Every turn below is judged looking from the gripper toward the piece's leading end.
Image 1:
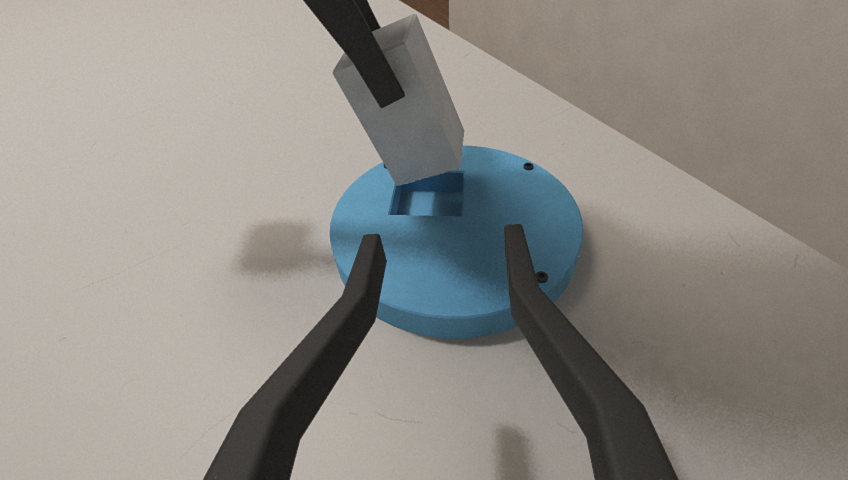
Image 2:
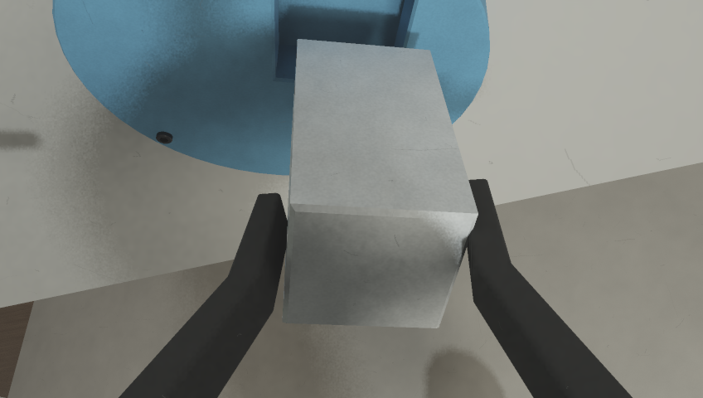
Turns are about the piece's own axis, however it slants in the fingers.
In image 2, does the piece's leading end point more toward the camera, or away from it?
away
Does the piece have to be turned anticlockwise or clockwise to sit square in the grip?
anticlockwise
